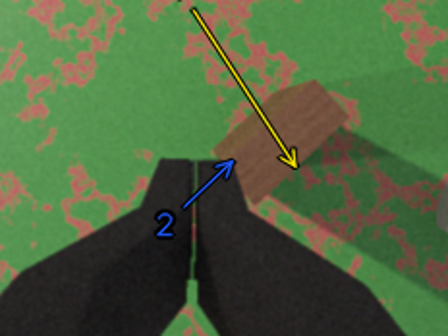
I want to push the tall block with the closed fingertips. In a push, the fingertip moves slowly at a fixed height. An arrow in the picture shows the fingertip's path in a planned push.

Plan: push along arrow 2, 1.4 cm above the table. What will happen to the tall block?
It slides along with almost no turn.
